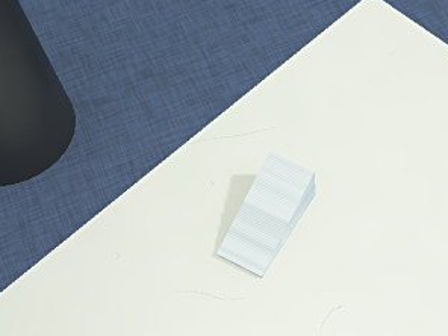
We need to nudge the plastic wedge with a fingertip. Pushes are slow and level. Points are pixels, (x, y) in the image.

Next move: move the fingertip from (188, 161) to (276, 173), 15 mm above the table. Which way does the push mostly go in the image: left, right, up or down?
right

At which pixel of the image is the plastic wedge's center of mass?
(273, 206)

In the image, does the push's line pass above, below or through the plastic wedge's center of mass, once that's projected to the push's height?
Above it

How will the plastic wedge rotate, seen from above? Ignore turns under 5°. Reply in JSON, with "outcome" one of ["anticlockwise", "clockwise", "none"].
{"outcome": "clockwise"}
